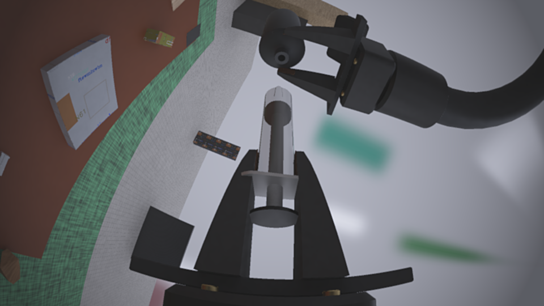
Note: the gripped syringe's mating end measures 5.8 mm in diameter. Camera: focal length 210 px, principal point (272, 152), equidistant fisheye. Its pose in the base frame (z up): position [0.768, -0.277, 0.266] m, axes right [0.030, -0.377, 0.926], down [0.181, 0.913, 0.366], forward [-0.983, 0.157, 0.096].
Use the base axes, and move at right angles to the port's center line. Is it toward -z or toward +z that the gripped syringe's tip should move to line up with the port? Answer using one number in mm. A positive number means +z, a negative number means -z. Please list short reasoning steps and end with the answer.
Move to the right ≈ 1.1 mm, along [0.06, -0.33, 0.94]
Move further from the camera ≈ -0.4 mm, along [-0.66, 0.70, 0.28]
z: 1.1 × 0.94 + -0.4 × 0.28 = 0.9 mm
So: 0.9
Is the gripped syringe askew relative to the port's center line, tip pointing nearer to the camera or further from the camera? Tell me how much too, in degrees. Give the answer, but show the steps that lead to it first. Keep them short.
If it were straight, the gripped syringe would be seen about 34° from end-on
It's seen about 33° from end-on
Its rear end leans 34 - 33 = 1° nearer to the camera, so its tip points further from the camera
So: Further, 1 deg
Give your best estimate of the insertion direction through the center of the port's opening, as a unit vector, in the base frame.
[-0.75, -0.64, -0.18]
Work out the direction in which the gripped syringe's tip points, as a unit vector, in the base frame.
[-0.76, -0.63, -0.19]
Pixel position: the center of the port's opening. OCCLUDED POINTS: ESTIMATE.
(281, 58)
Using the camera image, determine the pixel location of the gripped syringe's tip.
(278, 88)
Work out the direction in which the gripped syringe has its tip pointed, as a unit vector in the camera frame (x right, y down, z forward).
[0.04, -0.78, 0.63]
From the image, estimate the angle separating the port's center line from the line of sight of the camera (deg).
26 deg
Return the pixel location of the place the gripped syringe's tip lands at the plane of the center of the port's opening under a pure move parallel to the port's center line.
(280, 58)
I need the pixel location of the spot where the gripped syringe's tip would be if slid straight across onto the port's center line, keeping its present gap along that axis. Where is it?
(280, 88)
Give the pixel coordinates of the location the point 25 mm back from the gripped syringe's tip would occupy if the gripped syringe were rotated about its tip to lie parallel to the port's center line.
(277, 111)
